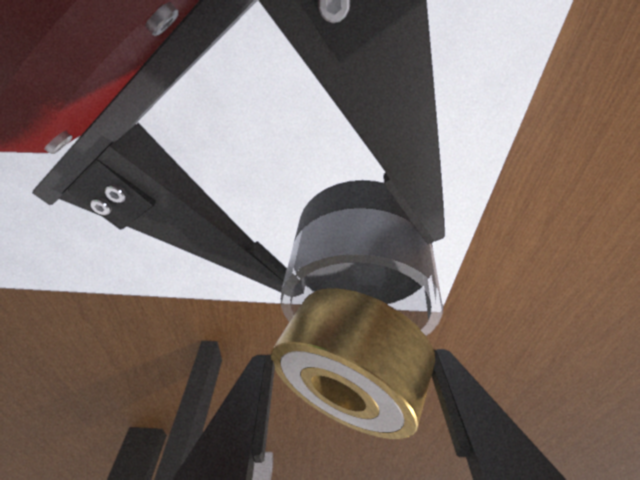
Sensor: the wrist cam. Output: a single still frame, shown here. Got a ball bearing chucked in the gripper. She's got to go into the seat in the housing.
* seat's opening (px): (359, 310)
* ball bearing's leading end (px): (363, 337)
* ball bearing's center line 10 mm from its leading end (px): (349, 369)
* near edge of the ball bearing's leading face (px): (364, 294)
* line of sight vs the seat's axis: 54°
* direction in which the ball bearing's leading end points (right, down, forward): [0.44, -0.63, 0.64]
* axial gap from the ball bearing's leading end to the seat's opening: 7 mm
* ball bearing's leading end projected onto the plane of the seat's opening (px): (363, 317)
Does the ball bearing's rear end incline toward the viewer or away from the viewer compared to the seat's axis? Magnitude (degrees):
0°
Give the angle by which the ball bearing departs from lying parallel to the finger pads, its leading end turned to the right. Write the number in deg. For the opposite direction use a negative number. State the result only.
27
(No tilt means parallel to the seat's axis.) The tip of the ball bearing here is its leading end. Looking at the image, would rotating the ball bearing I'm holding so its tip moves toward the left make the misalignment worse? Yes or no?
No
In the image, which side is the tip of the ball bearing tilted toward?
Right
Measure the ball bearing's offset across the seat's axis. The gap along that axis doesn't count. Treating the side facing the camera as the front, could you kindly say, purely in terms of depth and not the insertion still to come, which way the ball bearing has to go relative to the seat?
Toward the front
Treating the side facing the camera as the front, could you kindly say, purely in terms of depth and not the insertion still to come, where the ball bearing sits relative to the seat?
Behind it
